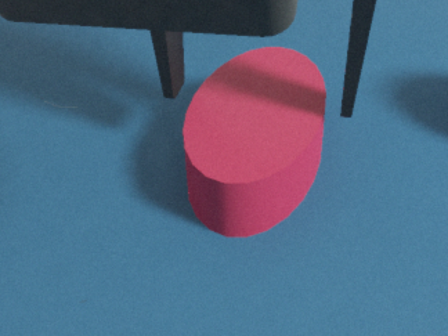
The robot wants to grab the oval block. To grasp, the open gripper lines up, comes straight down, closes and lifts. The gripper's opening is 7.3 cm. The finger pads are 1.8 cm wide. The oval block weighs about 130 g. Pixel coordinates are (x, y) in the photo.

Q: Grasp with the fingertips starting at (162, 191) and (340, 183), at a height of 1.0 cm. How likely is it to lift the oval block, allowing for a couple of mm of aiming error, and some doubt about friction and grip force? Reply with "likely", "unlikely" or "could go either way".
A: could go either way
